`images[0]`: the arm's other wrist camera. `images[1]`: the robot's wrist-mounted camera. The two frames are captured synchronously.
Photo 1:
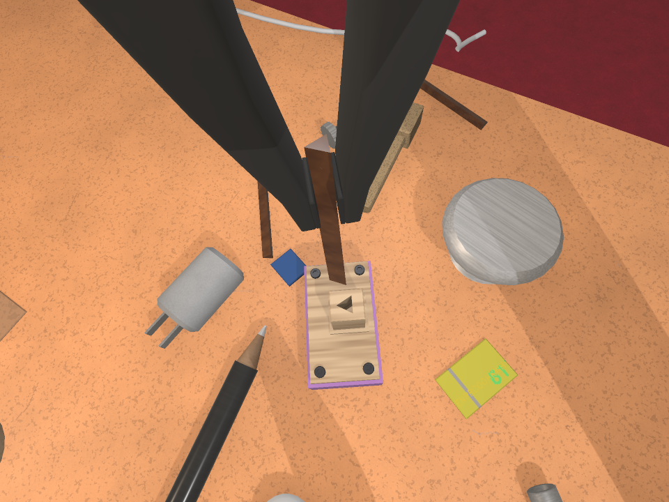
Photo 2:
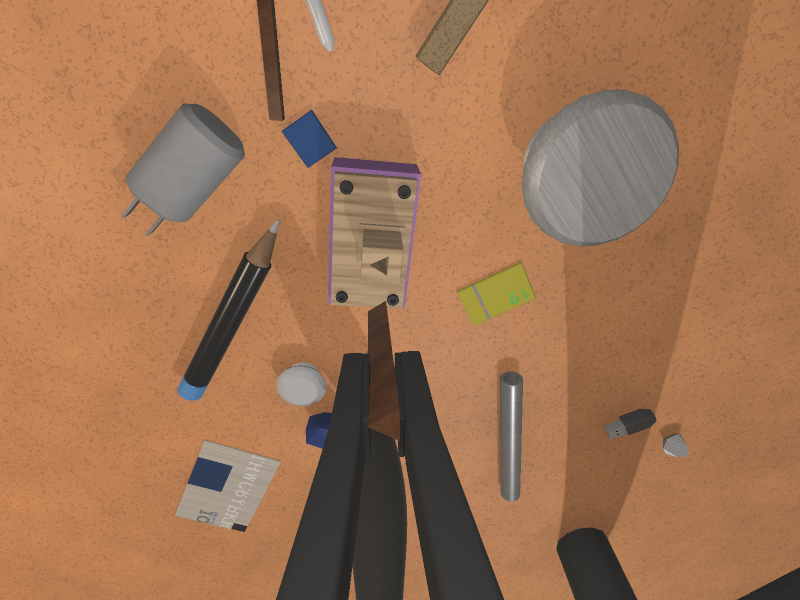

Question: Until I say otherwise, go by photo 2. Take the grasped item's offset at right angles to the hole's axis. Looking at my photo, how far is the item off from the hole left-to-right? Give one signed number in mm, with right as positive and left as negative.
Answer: -1.5 mm

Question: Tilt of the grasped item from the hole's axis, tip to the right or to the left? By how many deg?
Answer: left, 1°

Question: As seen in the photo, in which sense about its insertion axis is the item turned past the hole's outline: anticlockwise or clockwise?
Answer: anticlockwise

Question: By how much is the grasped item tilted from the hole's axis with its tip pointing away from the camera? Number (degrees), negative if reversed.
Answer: 11

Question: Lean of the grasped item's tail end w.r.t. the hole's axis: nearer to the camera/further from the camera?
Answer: nearer
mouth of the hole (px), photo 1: (346, 304)
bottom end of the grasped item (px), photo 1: (339, 278)
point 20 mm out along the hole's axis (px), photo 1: (345, 293)
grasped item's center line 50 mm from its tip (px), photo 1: (327, 196)
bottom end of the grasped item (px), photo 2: (380, 310)
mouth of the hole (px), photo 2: (381, 265)
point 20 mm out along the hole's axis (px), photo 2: (383, 287)
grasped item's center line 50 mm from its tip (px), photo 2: (385, 378)
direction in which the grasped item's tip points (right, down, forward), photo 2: [-0.06, -0.29, 0.95]
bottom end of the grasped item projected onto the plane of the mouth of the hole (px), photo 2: (378, 263)
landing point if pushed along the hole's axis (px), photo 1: (343, 303)

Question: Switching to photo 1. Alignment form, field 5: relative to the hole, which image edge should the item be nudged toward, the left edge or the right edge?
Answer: Right edge

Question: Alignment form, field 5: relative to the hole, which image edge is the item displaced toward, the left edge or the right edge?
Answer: Left edge

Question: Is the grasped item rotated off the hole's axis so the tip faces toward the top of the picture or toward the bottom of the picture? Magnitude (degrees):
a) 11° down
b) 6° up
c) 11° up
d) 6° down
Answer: a
